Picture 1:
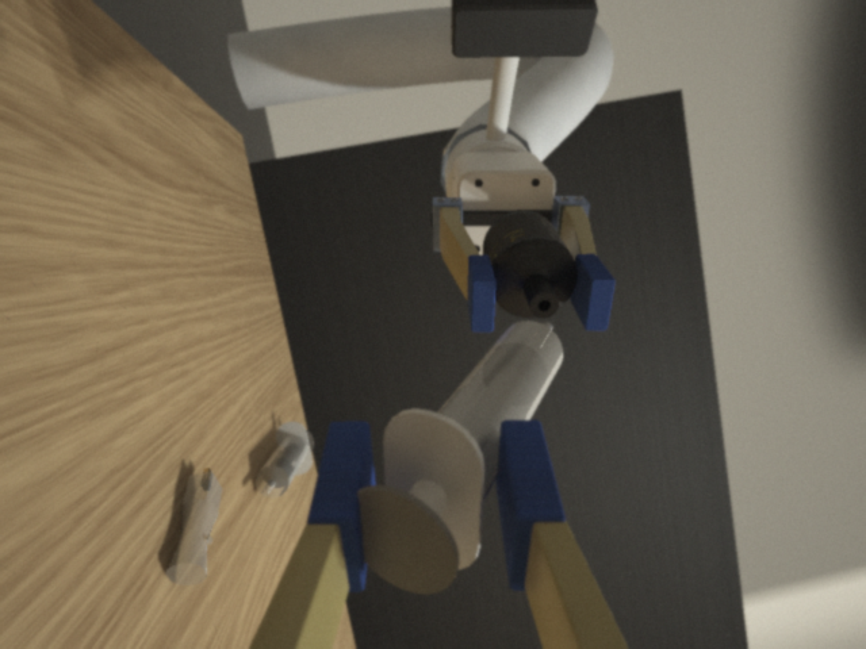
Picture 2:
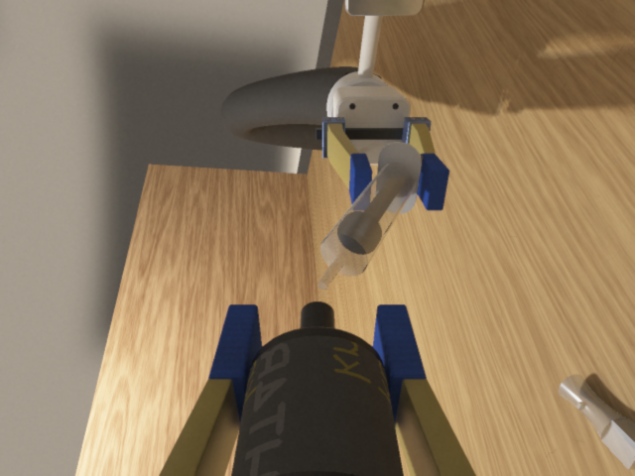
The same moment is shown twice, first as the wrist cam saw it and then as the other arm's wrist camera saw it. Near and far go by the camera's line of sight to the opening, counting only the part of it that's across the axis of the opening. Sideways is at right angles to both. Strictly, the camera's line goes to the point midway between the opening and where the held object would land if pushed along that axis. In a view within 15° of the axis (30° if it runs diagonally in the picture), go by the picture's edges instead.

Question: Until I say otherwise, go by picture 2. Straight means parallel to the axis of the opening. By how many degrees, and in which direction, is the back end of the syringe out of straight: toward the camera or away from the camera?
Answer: 3°, toward the camera
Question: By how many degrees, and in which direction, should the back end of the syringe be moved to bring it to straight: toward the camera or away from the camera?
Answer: 3°, away from the camera
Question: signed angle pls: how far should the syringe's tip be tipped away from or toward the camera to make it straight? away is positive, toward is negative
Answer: -3°
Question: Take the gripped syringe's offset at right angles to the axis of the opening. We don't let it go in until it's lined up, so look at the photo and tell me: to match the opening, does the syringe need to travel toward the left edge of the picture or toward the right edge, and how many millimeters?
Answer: Toward the left edge, 2 mm
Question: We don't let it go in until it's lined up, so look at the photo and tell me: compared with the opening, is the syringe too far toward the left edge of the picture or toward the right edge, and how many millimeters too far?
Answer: Toward the right edge, 2 mm
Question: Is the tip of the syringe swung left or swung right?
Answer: It's swung left.
